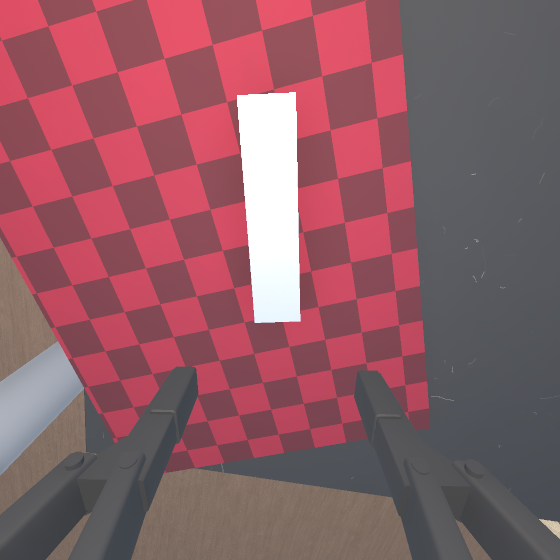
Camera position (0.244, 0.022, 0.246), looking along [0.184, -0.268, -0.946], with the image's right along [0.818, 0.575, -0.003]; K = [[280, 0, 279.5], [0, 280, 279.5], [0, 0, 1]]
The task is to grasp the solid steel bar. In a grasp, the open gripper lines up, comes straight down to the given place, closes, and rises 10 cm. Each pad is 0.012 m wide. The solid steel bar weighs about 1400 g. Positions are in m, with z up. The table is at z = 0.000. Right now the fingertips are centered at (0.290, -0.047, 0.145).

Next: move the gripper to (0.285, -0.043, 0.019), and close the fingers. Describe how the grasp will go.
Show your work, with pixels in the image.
Open fingertips: (236, 277) and (316, 279)
Their height above the table: 0.019 m
Way in: clear.
The fingers overlap it by 0.007 m from their tips.
Width at the pads: 0.040 m
Once gripped, the pads press on it head-on.
Weight: about 1400 g
Center of mass: (273, 220), 0.048 m horizontally from the middle of where it's gripped
That's more twist than the pads can resist.
Answer: It swings in the fingers, since they grip too far from its center of mass.

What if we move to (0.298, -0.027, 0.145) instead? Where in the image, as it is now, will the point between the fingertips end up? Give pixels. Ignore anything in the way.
(317, 360)

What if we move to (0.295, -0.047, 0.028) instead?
(283, 291)
